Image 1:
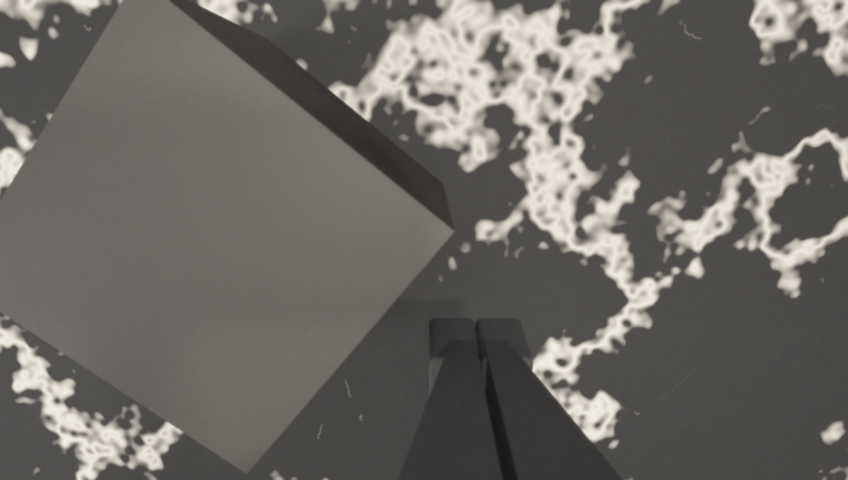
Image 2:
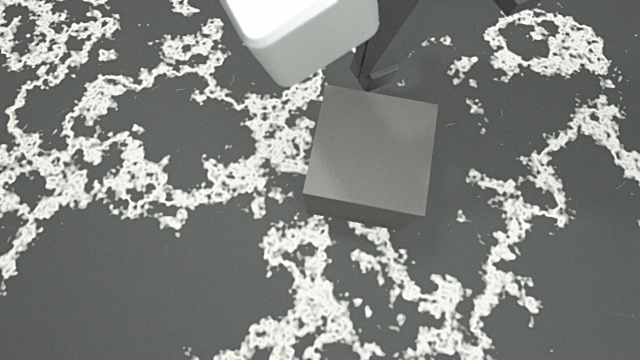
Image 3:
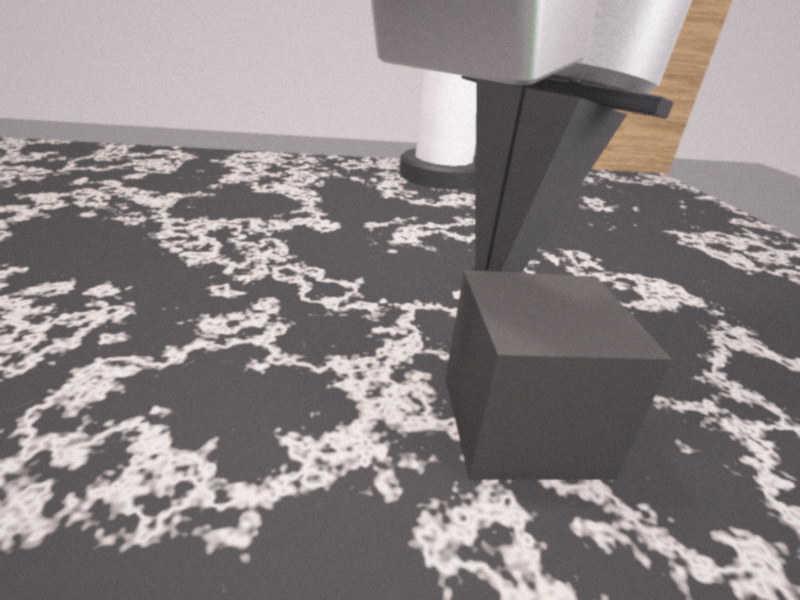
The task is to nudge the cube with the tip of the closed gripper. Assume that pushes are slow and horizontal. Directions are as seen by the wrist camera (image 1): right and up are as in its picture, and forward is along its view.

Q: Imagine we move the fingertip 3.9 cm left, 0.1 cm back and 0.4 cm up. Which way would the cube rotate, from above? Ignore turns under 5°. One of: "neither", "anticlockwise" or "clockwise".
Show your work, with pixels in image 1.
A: The push goes from [473, 352] to [290, 335].
In image 1, it goes mostly left.
The center of mass is at [259, 219].
The push's line passes below the center of mass.
Pushing left, below the center of mass, turns it clockwise.
Answer: clockwise
